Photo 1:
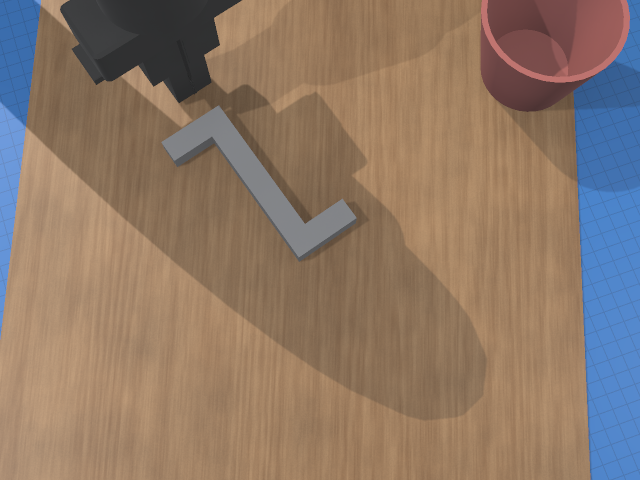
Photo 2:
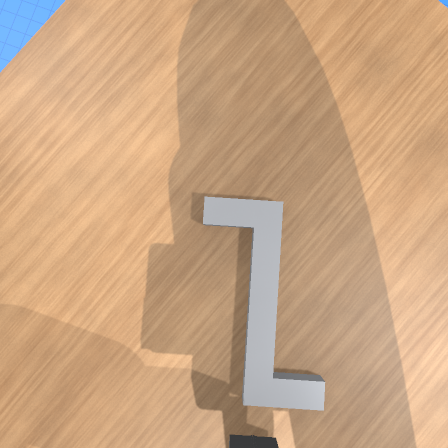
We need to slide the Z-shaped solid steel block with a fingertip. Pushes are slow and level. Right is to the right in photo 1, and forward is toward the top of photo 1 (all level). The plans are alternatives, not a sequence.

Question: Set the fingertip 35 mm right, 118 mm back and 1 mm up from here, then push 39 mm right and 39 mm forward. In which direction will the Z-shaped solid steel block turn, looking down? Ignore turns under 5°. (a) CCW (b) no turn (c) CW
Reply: a

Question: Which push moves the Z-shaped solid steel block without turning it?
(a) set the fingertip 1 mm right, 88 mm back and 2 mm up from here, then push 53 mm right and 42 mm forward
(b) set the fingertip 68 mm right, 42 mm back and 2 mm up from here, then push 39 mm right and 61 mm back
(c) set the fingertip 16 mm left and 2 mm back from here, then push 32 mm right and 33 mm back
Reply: (c)

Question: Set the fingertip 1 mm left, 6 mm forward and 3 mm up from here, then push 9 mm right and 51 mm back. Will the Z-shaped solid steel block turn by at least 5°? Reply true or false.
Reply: true

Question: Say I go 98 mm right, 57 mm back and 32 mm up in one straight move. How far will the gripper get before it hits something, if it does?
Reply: About 21 mm

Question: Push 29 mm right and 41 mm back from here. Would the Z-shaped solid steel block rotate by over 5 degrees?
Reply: No.

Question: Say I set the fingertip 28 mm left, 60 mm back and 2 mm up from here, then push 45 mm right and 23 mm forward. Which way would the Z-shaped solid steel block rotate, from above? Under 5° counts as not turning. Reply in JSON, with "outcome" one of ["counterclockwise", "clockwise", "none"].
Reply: {"outcome": "clockwise"}

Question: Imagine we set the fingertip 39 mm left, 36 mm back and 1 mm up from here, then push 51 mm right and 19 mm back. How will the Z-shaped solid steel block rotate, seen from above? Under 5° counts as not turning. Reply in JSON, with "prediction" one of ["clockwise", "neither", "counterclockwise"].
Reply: {"prediction": "neither"}

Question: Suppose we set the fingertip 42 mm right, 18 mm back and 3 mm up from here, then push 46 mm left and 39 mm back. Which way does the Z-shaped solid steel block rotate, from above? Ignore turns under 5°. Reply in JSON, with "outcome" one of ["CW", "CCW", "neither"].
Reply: {"outcome": "CCW"}

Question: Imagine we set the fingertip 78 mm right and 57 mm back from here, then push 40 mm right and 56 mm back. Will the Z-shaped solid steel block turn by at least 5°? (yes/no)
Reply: yes

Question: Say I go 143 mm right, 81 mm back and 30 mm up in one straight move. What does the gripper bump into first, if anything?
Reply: The Z-shaped solid steel block

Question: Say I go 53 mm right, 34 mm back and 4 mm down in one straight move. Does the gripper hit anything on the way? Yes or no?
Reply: Yes
